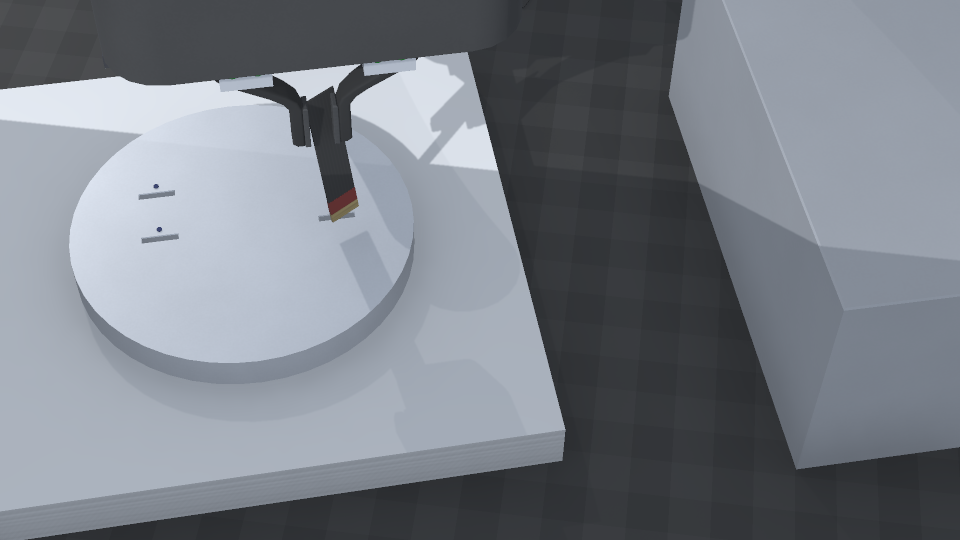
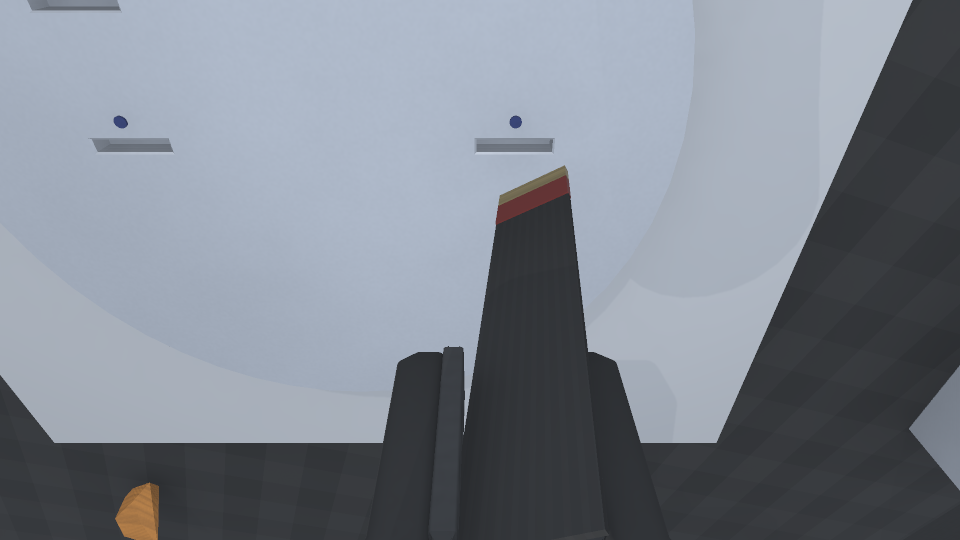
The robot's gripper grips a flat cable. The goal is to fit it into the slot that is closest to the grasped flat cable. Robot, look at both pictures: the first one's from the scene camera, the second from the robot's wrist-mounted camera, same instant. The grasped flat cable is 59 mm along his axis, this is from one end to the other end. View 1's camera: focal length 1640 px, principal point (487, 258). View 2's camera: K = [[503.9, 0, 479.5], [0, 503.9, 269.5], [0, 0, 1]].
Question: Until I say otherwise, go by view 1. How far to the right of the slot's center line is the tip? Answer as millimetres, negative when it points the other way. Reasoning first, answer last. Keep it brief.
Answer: Tip at (345, 213), slot at (336, 216)
Gap along the axis ≈ 5.7 mm
Pushed straight in, it lands at (345, 223)
Its miss has a component of 8.7 px right
Scale that way ≈ 2.72 px/mm
Offset = 8.7 / 2.72 = 3.2 mm
Final answer: 3.2
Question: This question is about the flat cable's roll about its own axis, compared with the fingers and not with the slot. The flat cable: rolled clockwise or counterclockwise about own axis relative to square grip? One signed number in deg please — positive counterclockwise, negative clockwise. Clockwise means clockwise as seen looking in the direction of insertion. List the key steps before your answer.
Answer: Across its tip, its midline runs from (332, 221) to (358, 205)
Square in the fingers, that would run from (329, 216) to (361, 210)
So it's rolled about 29° counterclockwise
Final answer: 29
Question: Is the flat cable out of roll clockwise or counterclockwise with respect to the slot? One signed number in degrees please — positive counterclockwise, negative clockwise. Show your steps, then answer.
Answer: Across its tip, its midline runs from (332, 221) to (358, 205)
Matched to the slot, that would run from (329, 216) to (361, 210)
So it's rolled about 29° counterclockwise
Final answer: 29
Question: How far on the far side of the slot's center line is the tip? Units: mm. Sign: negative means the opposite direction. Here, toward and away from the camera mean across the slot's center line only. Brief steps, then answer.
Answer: View 1: tip at (345, 213), slot at (336, 216)
View 2: tip at (533, 183), slot at (514, 146)
Let g be the gap along the axis, d the offset away from view 1's camera, and s the offset to the right in view 1
s ≈ 3.2 mm
In view 1 it looks 0.8 mm out along the axis: 0.67 g + 0.75 d = 0.8
In view 2 it looks 6.4 mm out along the axis: 0.38 g - 0.9 d + 0.23 s = 6.4
Solving: g = 5.6 mm, d = -3.9 mm
Final answer: -3.9
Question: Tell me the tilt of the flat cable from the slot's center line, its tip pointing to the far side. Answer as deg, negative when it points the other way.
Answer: -2
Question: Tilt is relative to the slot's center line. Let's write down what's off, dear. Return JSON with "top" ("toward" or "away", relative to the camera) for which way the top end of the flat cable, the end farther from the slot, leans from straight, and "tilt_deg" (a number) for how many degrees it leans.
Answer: {"top": "away", "tilt_deg": 2}
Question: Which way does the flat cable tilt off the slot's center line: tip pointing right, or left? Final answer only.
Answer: right
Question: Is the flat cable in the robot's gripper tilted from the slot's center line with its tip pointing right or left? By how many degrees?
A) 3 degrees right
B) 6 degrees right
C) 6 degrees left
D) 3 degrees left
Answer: B
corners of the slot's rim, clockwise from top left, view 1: (318, 216), (353, 212), (354, 216), (319, 220)
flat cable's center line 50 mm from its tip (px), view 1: (323, 114)
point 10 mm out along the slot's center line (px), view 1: (335, 198)
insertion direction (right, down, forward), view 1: [-0.02, 0.64, 0.76]
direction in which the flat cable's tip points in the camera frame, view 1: [0.08, 0.65, 0.75]
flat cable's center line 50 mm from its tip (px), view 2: (525, 431)
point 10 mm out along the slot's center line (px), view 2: (518, 171)
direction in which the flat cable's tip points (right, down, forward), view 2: [0.10, -0.55, 0.83]
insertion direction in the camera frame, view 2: [0.00, -0.58, 0.81]
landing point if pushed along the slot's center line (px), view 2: (530, 169)
